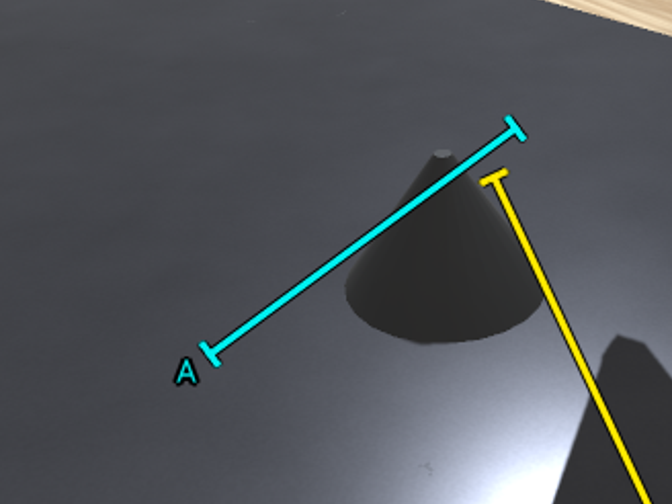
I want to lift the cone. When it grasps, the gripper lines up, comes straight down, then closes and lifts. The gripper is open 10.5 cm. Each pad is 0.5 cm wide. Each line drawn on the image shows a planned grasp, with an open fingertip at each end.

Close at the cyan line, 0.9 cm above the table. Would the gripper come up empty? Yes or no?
Yes
